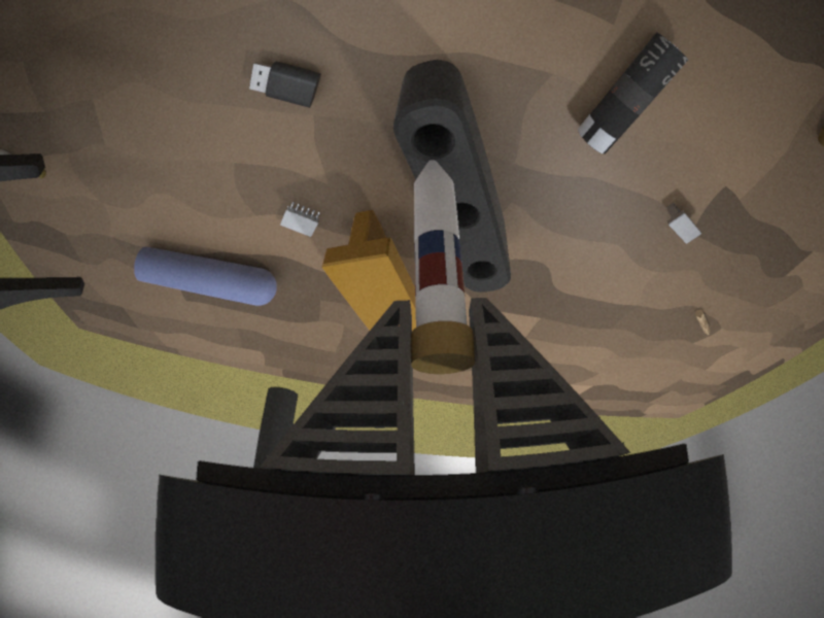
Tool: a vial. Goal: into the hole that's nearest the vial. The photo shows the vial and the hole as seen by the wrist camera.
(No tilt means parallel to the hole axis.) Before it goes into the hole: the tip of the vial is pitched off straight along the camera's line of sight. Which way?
Toward the lens
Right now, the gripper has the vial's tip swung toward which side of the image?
Left
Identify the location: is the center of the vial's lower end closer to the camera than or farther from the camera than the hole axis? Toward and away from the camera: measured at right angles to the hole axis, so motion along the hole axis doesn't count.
Farther
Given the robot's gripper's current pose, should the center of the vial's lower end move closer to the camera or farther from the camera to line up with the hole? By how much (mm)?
9.5 mm closer
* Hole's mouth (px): (433, 141)
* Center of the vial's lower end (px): (432, 163)
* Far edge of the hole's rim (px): (432, 157)
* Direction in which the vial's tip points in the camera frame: [-0.01, -0.89, 0.46]
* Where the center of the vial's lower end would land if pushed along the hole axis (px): (432, 161)
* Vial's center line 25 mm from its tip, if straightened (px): (430, 205)
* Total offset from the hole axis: 9.5 mm
